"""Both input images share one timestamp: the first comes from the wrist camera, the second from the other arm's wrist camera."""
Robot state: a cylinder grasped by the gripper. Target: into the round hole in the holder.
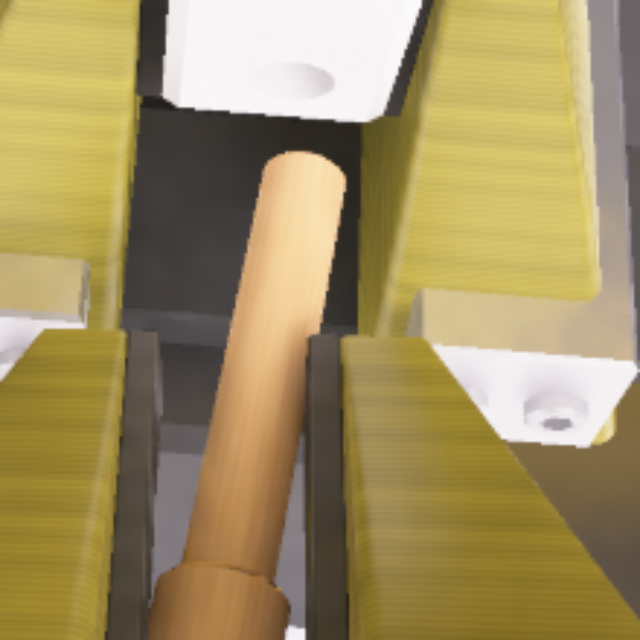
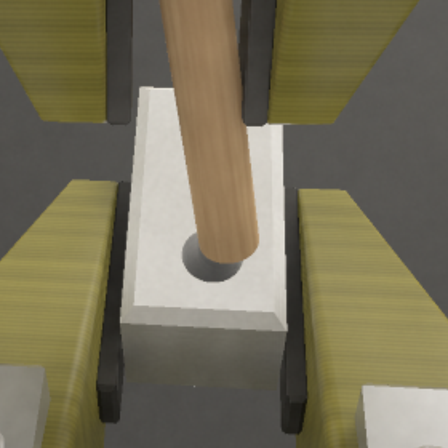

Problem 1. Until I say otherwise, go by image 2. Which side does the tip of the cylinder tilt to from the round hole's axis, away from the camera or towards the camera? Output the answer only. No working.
towards

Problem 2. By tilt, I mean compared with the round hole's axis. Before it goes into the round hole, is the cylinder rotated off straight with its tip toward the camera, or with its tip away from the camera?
It's rotated with its tip toward the camera.

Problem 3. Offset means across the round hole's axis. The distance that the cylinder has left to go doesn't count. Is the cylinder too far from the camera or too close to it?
Too close to the camera, by 2.0 mm.

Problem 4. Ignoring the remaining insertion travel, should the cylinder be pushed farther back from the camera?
Yes.

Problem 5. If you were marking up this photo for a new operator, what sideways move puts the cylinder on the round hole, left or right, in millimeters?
Left, 1.6 mm

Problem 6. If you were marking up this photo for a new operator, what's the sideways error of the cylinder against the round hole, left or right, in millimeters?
Right, 1.6 mm

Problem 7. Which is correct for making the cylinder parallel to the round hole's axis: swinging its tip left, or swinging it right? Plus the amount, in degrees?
left, 8°

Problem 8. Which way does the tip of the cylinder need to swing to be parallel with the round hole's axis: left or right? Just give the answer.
left
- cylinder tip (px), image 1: (305, 173)
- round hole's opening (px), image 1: (290, 81)
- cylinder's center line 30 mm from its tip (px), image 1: (229, 565)
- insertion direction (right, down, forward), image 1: [0.08, -0.92, 0.37]
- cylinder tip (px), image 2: (229, 243)
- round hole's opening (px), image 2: (212, 255)
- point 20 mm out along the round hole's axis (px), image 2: (217, 140)
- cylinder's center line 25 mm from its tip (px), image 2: (199, 28)
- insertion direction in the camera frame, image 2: [0.05, 0.62, 0.78]
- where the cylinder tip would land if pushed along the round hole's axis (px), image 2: (227, 274)
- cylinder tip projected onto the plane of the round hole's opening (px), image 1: (309, 95)

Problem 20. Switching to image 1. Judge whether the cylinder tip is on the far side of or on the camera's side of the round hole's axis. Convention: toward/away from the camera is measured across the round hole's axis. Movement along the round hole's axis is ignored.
far side

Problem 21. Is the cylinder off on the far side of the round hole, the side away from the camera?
Yes
